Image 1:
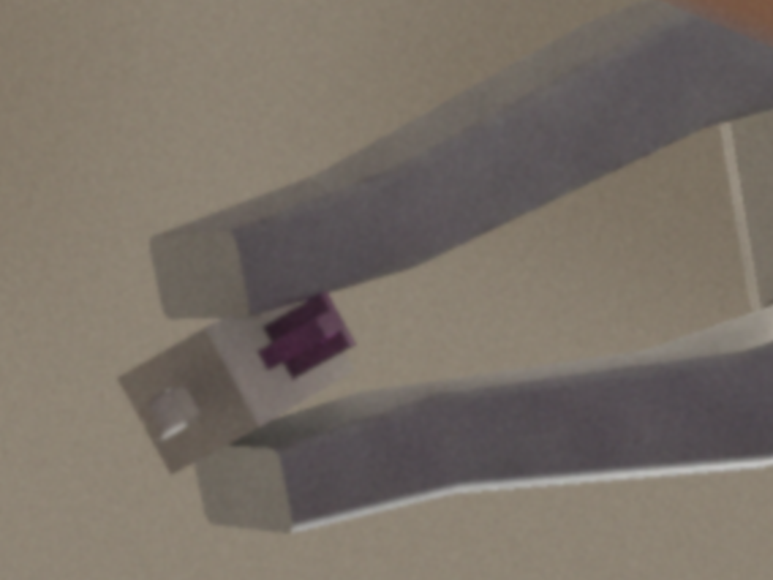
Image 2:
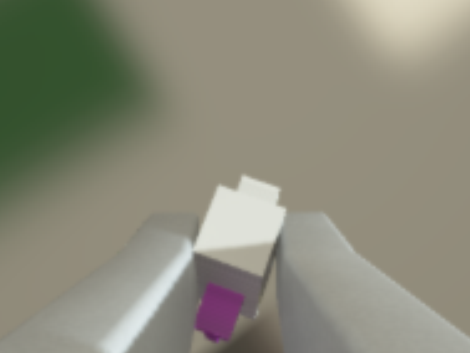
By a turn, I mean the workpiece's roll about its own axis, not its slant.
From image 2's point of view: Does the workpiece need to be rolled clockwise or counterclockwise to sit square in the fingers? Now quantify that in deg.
20° counterclockwise
